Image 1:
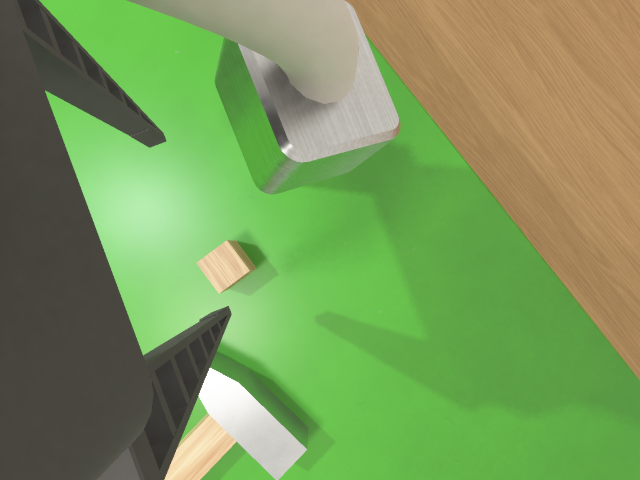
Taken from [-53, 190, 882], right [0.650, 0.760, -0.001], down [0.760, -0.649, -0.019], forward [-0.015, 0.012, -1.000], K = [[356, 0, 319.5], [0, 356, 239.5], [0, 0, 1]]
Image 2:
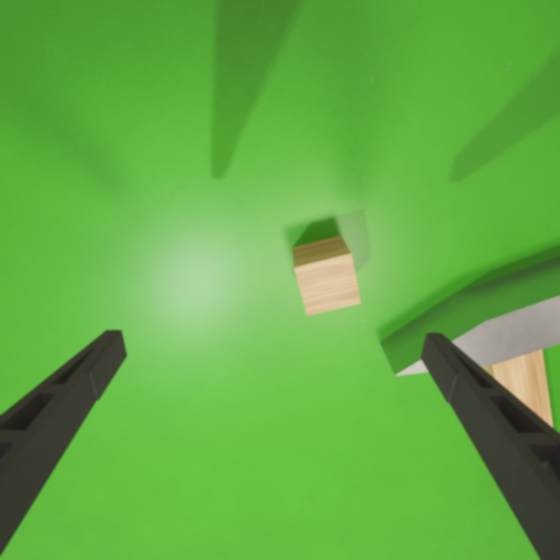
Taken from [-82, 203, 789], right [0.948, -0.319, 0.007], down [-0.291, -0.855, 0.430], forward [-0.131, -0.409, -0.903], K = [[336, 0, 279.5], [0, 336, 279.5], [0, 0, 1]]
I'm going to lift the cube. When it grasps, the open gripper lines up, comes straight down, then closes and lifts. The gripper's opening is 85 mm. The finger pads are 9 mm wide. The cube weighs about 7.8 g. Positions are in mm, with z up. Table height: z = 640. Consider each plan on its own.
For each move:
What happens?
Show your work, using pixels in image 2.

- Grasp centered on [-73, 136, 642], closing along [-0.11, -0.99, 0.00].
Open fingertips: [326, 169] and [351, 335]
Their height above the table: 2 mm
Way in: clear.
The fingers overlap it by 21 mm from their tips.
Width at the pads: 23 mm
Once gripped, the pads press on it head-on.
Weight: about 7.8 g
Center of mass: [324, 274], 10 mm horizontally from the middle of where it's gripped
The pads can hold that.
Answer: It's held firmly, and lifts cleanly.

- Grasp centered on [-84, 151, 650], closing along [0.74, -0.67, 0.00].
Open fingertips: [218, 209] and [394, 281]
Their height above the table: 10 mm
Way in: clear.
The fingers overlap it by 13 mm from their tips.
They only catch its edge, so the first finger pushes it aside.
Answer: A finger catches its edge, and pushes it aside.

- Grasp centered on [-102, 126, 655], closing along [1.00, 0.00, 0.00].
Open fingertips: [205, 335] and [380, 283]
Their height above the table: 15 mm
Way in: clear.
The fingers overlap it by 9 mm from their tips.
They meet a corner or a slope.
That's too steep for friction to hold.
Answer: It slips out as the fingers close.
